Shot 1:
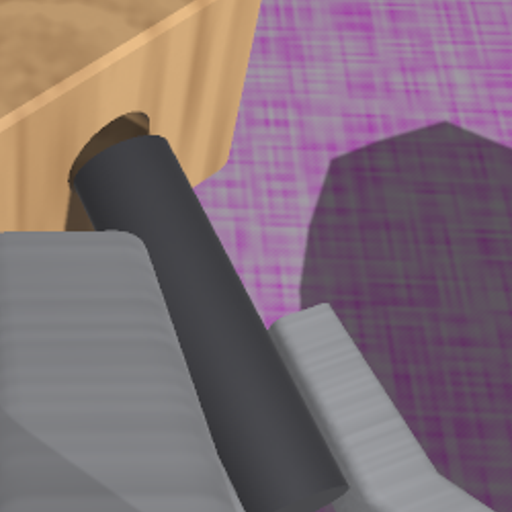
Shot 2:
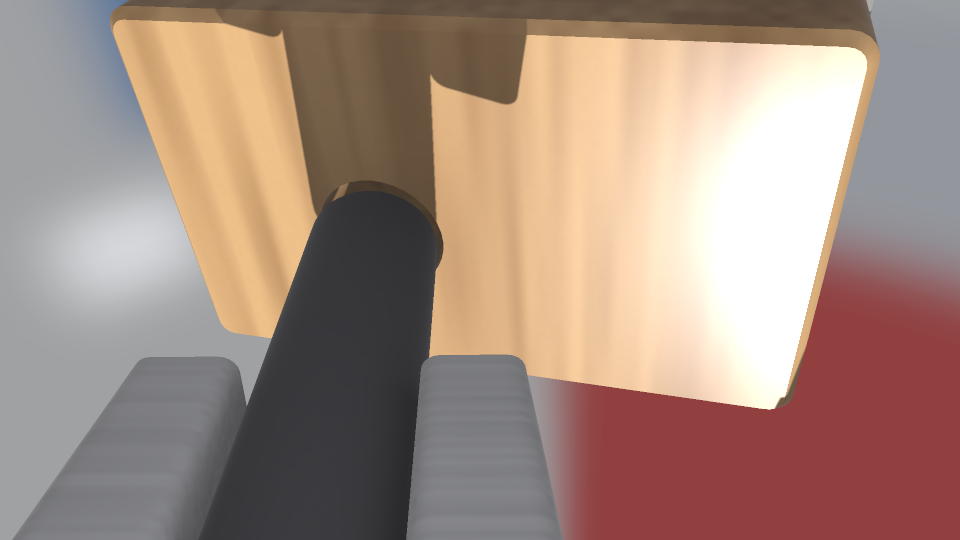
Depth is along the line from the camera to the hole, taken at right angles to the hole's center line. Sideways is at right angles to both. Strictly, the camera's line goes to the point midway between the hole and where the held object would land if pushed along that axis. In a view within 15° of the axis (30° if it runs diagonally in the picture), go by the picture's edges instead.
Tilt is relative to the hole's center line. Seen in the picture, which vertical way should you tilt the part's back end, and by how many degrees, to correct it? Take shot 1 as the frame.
Up, 17.8°

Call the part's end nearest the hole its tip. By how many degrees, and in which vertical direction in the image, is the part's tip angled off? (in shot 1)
17.8° up

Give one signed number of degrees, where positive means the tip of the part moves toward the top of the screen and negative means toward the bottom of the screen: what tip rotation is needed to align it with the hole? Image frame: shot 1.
-17.8
